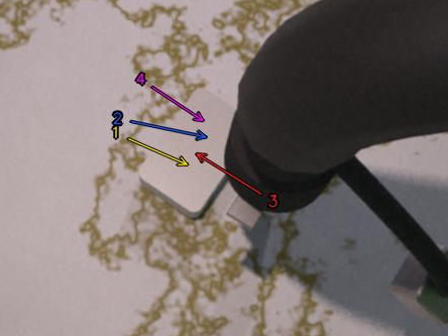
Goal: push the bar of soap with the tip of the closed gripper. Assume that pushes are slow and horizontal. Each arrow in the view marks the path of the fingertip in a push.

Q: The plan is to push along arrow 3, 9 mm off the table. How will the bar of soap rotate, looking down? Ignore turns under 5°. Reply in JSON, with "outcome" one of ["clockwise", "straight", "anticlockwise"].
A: {"outcome": "straight"}
